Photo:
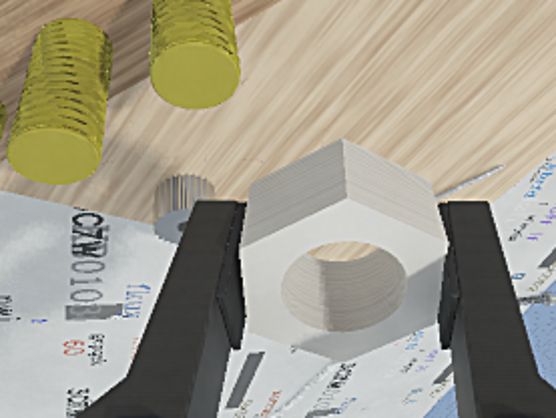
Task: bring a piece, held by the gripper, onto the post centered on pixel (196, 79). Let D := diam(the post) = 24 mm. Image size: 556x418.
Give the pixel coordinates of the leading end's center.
[340, 221]
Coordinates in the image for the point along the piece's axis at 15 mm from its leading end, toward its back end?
[343, 269]
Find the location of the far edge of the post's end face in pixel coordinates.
[203, 109]
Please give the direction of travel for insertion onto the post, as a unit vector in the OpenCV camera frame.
[-0.25, -0.69, 0.68]
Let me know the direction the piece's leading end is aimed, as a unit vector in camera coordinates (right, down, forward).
[-0.10, -0.52, 0.85]
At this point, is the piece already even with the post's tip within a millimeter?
No
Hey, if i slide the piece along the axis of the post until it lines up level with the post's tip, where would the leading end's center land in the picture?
[304, 81]
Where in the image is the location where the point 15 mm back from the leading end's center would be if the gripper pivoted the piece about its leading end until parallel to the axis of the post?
[355, 278]
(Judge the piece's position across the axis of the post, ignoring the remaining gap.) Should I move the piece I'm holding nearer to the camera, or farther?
I should move it nearer.
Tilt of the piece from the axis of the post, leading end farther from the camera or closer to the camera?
Farther
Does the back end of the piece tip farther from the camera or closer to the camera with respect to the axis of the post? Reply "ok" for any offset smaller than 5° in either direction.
Closer
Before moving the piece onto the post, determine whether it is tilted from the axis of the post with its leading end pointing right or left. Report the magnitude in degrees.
9° right
